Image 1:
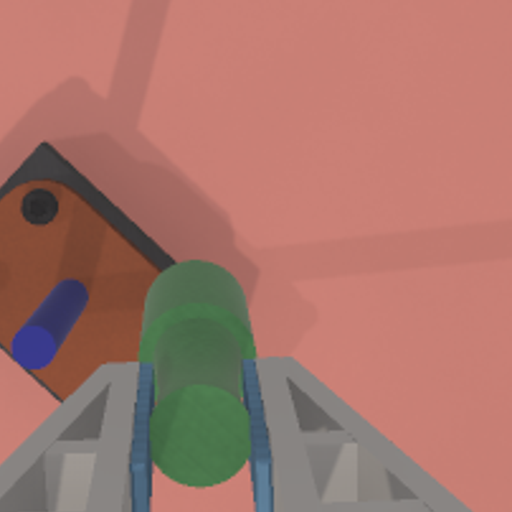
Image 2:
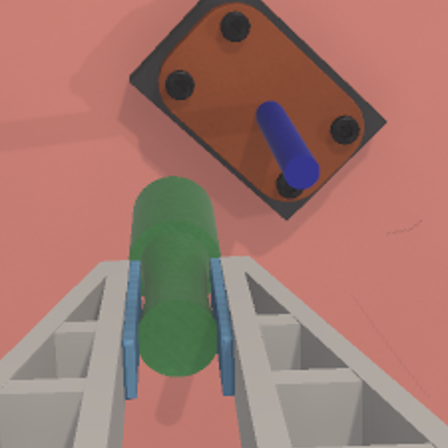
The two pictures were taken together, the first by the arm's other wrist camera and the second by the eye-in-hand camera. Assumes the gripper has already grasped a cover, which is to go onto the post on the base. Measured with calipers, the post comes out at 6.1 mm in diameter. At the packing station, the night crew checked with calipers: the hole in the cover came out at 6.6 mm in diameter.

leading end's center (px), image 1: (195, 309)
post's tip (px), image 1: (33, 347)
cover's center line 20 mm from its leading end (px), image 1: (197, 355)
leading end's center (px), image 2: (173, 214)
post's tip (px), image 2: (302, 172)
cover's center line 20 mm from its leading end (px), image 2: (174, 259)
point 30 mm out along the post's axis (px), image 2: (343, 246)
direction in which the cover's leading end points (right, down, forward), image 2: [-0.01, -0.25, 0.97]
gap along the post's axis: 2.8 mm
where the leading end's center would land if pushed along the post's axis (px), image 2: (172, 208)
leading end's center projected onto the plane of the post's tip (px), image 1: (196, 305)

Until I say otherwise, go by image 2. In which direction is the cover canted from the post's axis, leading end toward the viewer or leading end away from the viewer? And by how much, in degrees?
away, 3.9°

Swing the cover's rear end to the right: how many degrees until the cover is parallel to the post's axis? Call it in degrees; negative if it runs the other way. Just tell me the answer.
+1.5

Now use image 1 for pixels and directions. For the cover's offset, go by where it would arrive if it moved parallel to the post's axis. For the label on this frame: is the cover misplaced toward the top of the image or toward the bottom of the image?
Top
